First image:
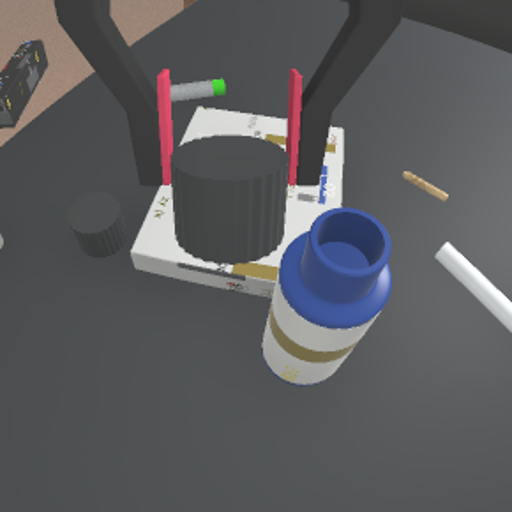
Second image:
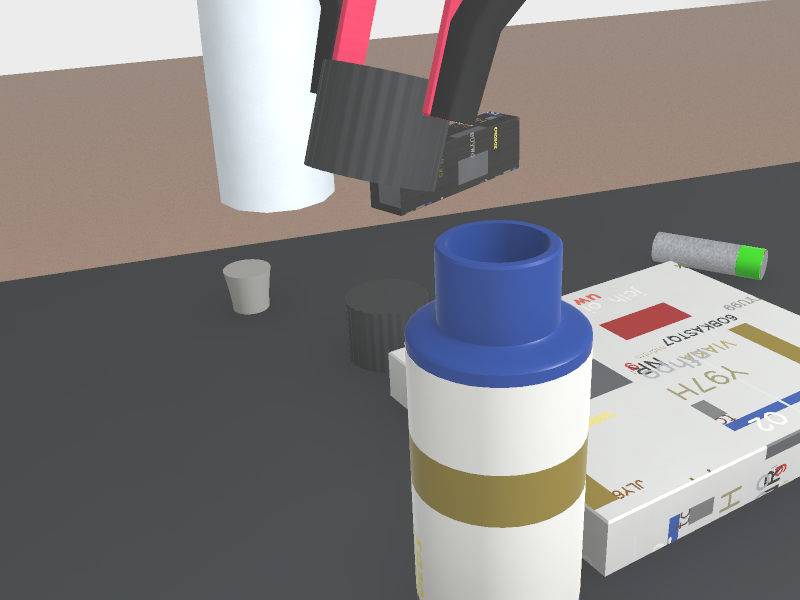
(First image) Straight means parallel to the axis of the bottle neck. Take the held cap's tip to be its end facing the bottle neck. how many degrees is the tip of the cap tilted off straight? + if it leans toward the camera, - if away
+19°

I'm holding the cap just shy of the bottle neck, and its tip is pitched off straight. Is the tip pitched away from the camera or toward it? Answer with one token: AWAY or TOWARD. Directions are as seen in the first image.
TOWARD

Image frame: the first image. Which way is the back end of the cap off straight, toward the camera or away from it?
Away from the camera, by 19°.

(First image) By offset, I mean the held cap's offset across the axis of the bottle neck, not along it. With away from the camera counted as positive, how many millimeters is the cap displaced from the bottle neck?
-12.8 mm

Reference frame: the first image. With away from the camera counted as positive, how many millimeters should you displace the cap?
12.8 mm

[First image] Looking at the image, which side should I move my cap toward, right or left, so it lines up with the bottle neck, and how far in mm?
Right, 38.4 mm

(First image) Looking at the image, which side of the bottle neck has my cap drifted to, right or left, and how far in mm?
Left, 38.4 mm

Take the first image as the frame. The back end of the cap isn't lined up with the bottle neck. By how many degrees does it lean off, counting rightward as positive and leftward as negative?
-6°
